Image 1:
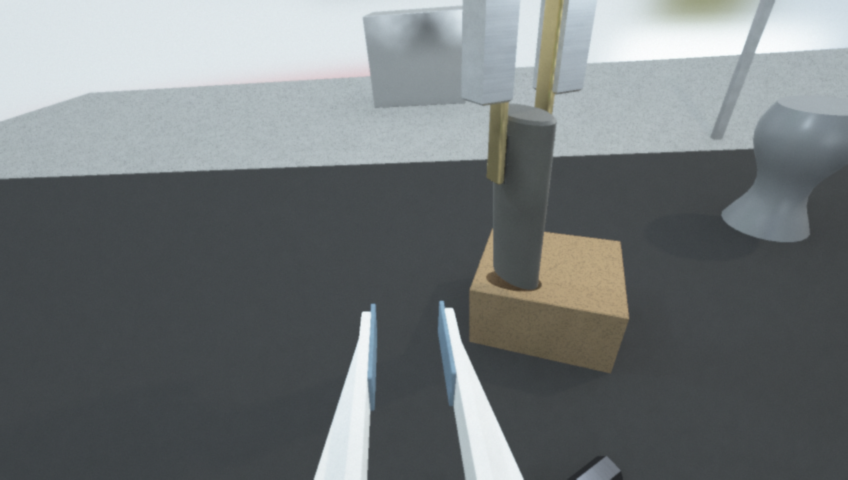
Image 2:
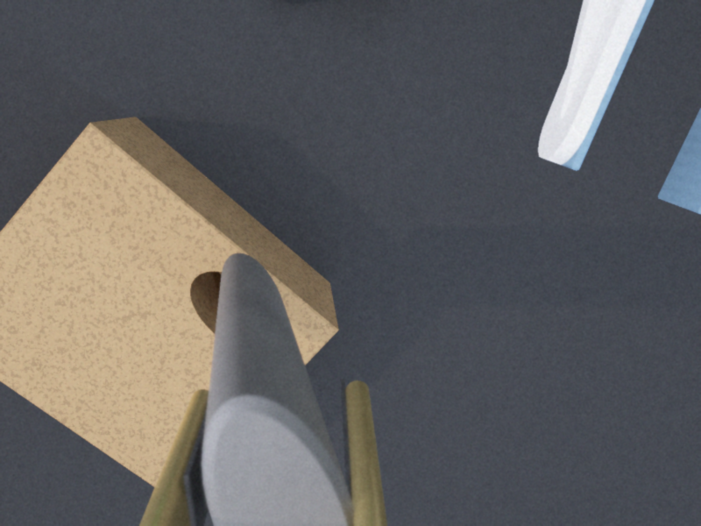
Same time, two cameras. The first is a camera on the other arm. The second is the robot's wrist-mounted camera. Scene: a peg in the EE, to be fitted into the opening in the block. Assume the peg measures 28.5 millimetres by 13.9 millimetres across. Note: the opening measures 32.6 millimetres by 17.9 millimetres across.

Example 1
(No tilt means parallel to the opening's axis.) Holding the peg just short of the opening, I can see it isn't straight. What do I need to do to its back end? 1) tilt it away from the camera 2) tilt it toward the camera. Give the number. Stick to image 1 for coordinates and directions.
1

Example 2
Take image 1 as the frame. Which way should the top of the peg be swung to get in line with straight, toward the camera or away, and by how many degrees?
Away from the camera, 8°

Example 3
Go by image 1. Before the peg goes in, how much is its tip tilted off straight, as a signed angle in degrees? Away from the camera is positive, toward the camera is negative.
+8°

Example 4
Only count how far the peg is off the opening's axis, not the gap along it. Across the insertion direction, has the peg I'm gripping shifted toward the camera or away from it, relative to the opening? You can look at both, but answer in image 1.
It has shifted toward the camera.

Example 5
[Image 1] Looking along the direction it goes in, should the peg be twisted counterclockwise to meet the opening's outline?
Yes.

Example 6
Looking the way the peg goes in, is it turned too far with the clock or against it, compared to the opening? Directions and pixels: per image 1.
With it

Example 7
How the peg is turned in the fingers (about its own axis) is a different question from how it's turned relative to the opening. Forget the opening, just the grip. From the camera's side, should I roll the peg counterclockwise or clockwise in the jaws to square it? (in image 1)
clockwise

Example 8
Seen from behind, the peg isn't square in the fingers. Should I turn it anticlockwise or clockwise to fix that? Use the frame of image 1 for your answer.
clockwise
